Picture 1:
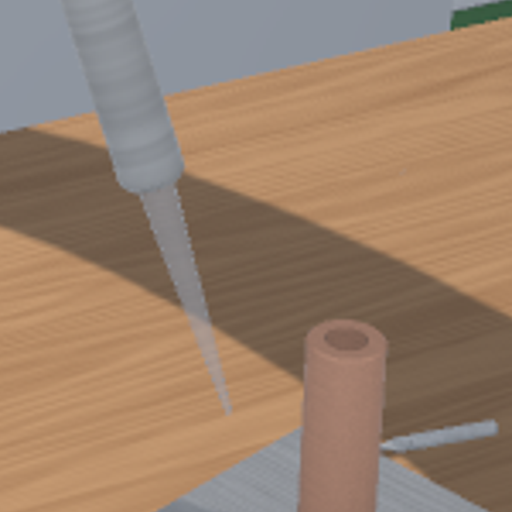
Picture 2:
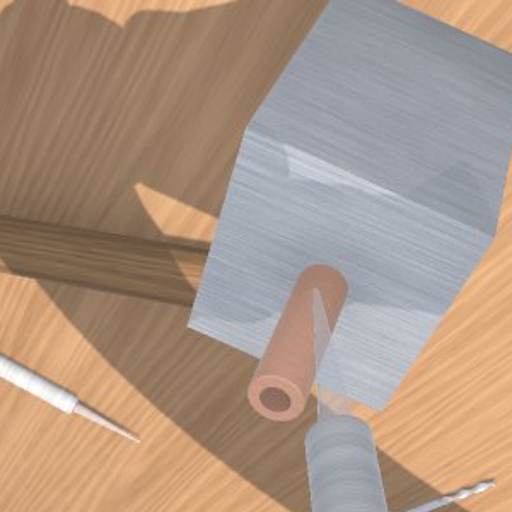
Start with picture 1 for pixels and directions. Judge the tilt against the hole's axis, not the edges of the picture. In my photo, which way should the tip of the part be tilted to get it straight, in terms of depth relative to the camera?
Away from the camera

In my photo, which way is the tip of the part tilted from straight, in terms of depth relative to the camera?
Toward the camera

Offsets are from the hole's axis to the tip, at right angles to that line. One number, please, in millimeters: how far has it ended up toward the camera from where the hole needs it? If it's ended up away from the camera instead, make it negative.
+23 mm

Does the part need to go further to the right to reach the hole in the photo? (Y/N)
Y

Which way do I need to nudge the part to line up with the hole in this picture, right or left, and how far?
Right, 17 mm

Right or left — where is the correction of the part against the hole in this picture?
Right

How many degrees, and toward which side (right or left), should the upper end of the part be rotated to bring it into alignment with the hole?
18° to the right

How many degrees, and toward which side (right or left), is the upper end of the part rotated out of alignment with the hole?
18° to the left

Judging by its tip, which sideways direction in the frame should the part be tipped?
Left
